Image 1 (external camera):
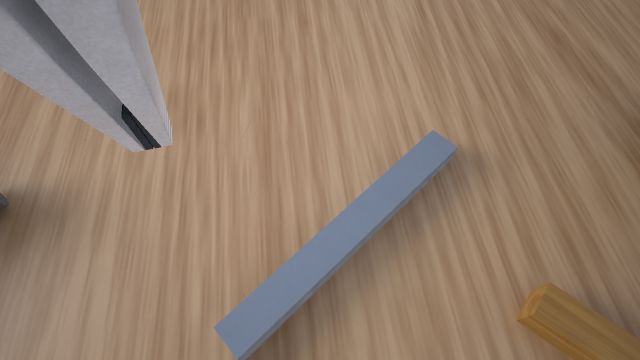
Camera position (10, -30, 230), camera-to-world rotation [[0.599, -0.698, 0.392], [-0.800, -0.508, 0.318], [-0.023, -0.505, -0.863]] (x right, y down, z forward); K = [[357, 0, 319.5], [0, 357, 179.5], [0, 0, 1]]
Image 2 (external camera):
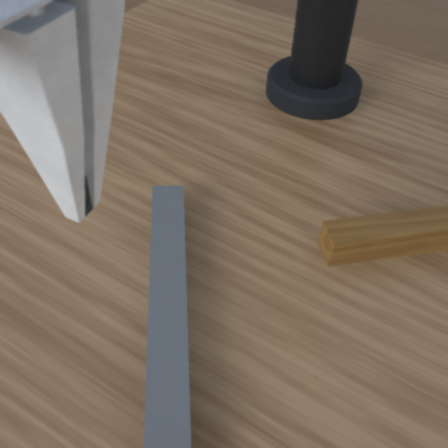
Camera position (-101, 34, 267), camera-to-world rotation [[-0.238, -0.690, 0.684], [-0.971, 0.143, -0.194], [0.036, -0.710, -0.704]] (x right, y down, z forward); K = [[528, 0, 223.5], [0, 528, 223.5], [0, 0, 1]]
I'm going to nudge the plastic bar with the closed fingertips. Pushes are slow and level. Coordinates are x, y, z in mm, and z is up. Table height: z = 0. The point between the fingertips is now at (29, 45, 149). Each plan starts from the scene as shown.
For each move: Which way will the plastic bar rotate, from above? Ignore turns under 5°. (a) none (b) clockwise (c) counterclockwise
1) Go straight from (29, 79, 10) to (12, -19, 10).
c
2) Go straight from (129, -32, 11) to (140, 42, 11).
c
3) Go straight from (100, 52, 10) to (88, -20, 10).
b
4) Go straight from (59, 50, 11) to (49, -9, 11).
c
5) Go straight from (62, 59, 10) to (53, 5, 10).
c
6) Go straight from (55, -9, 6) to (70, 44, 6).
b
